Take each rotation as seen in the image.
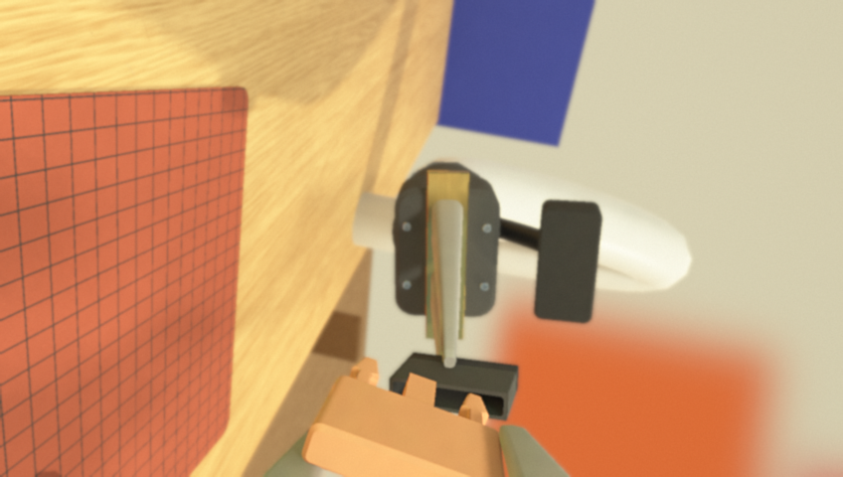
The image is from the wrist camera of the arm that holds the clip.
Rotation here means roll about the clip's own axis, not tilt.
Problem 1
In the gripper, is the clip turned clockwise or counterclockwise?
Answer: Clockwise

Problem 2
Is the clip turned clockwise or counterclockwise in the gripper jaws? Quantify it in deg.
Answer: 18 deg clockwise

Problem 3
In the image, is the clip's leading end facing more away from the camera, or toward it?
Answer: Away
